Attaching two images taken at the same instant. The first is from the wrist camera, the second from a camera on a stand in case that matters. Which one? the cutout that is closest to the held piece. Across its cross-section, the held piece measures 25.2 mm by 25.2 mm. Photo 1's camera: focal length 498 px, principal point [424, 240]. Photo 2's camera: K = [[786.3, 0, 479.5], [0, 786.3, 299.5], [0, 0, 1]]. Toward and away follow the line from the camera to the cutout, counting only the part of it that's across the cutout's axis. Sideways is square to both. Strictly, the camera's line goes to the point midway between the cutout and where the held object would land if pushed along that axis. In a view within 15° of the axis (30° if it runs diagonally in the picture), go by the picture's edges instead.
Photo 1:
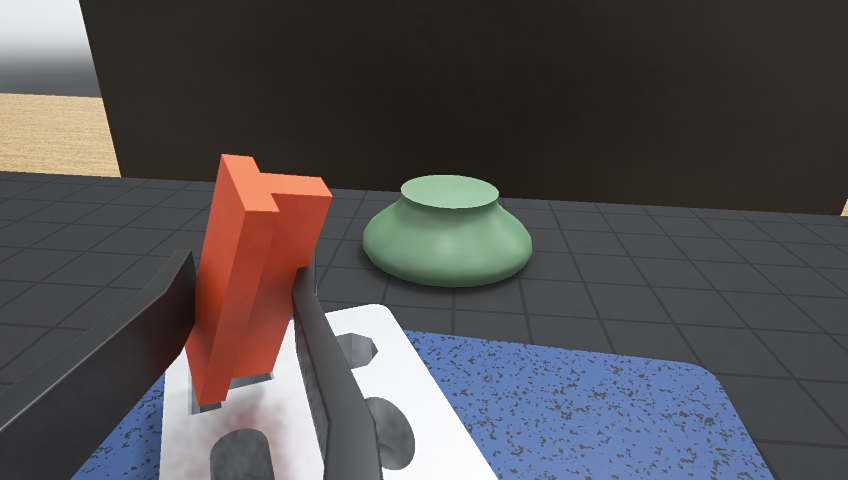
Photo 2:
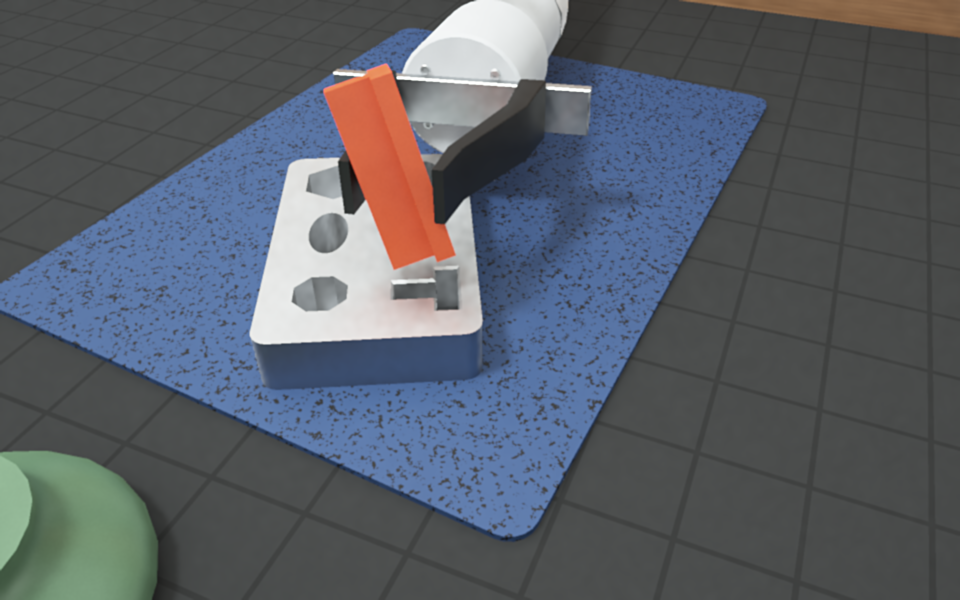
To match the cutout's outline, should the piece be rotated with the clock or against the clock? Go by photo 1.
with
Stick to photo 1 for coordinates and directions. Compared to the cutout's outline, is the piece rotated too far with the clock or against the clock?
against
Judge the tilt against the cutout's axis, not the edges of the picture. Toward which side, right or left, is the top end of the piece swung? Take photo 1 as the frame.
right
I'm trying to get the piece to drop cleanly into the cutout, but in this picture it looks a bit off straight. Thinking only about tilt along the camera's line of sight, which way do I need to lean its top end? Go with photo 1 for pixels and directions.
Away from the camera
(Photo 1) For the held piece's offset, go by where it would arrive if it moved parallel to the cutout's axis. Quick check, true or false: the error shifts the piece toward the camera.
True
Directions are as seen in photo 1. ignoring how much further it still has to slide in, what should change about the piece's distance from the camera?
make it farther
